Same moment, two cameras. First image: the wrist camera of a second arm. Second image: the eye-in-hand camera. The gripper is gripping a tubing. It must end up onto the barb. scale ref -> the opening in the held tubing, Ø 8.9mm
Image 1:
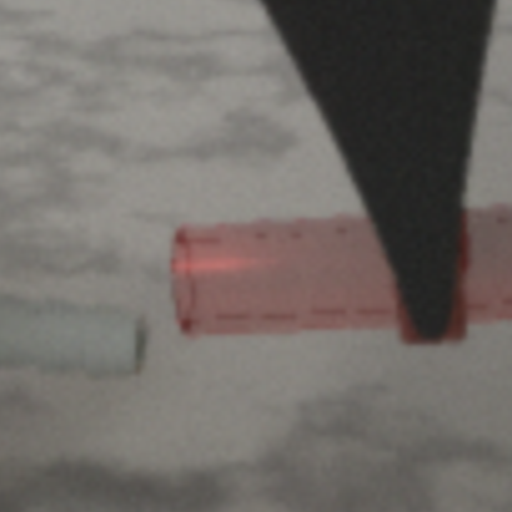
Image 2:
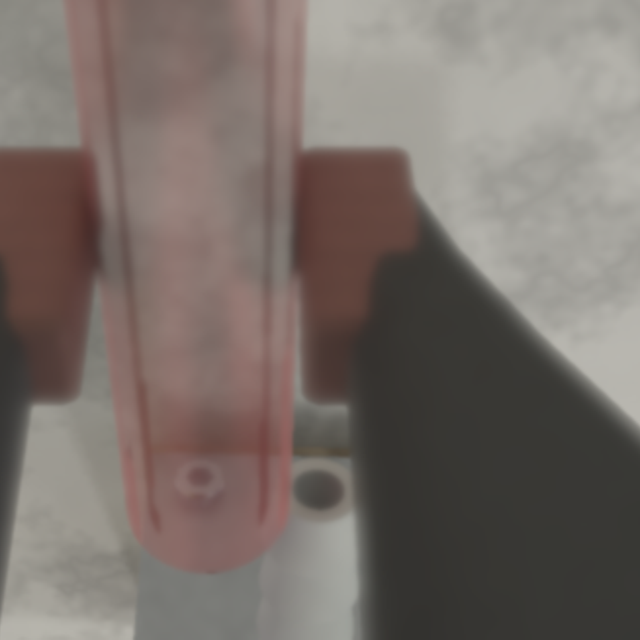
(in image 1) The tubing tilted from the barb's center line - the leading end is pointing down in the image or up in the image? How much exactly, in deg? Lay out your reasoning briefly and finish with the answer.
Leading end at (182, 281)
30 mm back along its center line: (446, 266)
If it were straight, that would be at (447, 305)
The difference has a component of 39.2 px up in the image
At about 9.25 px/mm, that's 39.2 / 9.25 = 4.2 mm
Its tail end leans asin(4.2 / 30) = 8° that way, so its leading end points down in the image
Answer: Down, 8°
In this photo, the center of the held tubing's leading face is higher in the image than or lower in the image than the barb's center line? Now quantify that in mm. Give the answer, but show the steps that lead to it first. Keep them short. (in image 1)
Leading end at (182, 281), barb at (140, 344)
Gap along the axis ≈ 3.0 mm
Pushed straight on, it lands at (157, 279)
Its miss has a component of 66.9 px up in the image
Scale that way ≈ 9.13 px/mm
Offset = 66.9 / 9.13 = 7.3 mm
Answer: Higher, 7.3 mm
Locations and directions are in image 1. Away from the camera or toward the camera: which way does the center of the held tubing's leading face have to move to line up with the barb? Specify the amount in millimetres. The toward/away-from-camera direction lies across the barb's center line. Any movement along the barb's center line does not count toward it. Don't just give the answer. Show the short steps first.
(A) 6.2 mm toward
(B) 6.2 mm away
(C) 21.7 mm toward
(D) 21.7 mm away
Image 1: leading end at (182, 281), barb at (140, 344)
Image 2: leading end at (208, 501), barb at (318, 489)
Let g be the gap along the axis, d the offset away from image 1's camera, and s the offset downward in image 1
s ≈ -7.3 mm
In image 1 it looks 4.1 mm out along the axis: 0.98 g + 0.2 d = 4.1
In image 2 it looks -8.1 mm across the axis (right is positive): -0.96 d + 0.29 s = -8.1
Solving: g = 2.9 mm, d = 6.2 mm
Answer: A
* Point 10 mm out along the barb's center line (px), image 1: (229, 353)
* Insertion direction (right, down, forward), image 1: [-0.97, -0.04, 0.24]
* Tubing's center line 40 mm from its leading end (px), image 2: (189, 73)
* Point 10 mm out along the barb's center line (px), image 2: (327, 397)
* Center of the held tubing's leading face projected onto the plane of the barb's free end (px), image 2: (207, 528)
